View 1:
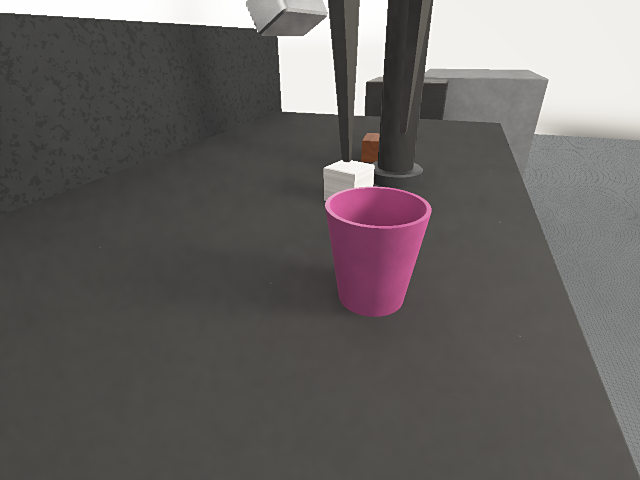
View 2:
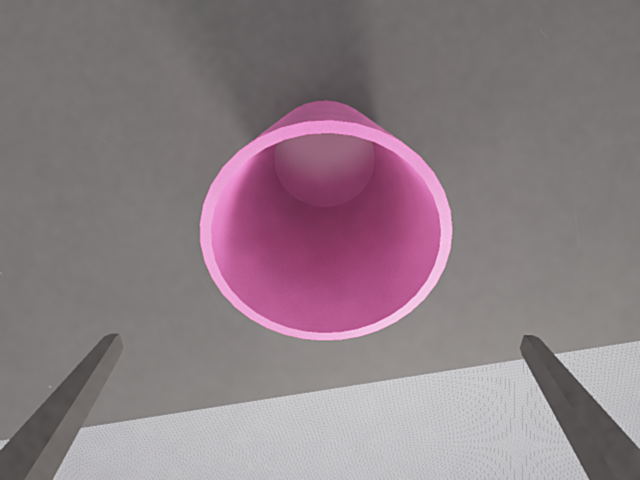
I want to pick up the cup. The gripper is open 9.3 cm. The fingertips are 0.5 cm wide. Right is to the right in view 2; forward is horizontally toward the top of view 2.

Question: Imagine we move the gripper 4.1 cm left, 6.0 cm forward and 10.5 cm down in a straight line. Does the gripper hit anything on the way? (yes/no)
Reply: yes
